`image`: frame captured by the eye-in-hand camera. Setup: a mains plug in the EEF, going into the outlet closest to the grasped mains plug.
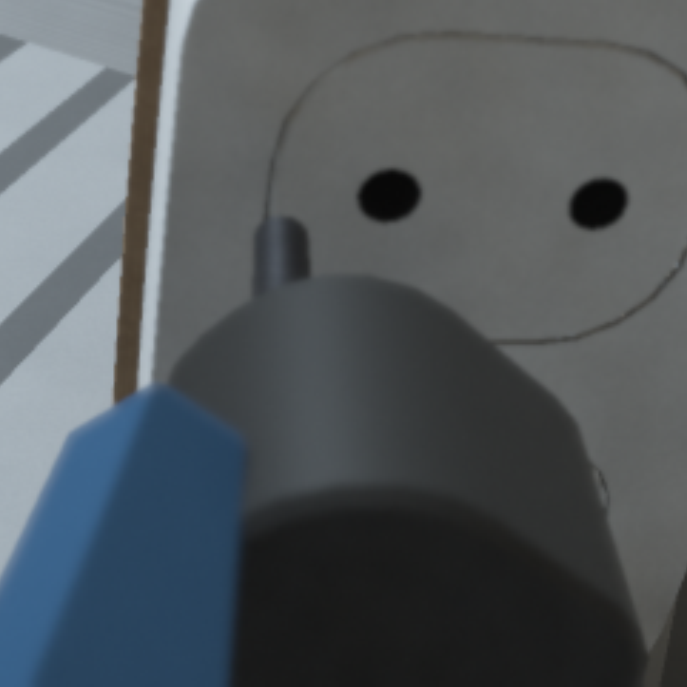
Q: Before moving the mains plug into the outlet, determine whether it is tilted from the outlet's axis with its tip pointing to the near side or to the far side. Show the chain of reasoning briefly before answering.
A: Tip at (361,304)
30 mm back along its center line: (392,563)
If it were straight, that would be at (419,569)
The difference has a component of 11.7 px to the near side
At about 10.0 px/mm, that's 11.7 / 10.0 = 1.2 mm
Its tail end leans asin(1.2 / 30) = 2° that way, so its tip points to the far side
So: far side
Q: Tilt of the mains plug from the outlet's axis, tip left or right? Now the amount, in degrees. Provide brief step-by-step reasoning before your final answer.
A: Tip at (361,304)
30 mm back along its center line: (392,563)
If it were straight, that would be at (419,569)
The difference has a component of 23.1 px left
At about 15.48 px/mm, that's 23.1 / 15.48 = 1.5 mm
Its tail end leans asin(1.5 / 30) = 3° that way, so its tip points right
So: right, 3°
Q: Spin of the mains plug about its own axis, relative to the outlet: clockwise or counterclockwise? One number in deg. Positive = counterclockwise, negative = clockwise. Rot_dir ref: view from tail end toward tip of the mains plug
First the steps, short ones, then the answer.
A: Across its tip, its midline runs from (343,318) to (380,289)
Matched to the outlet, that would run from (358,324) to (365,283)
So it's rolled about 40° clockwise
So: -40
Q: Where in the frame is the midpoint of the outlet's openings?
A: (496,200)
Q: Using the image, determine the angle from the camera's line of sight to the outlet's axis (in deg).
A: 35°
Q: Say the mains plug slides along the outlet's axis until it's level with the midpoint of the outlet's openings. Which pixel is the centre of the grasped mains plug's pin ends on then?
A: (349,245)
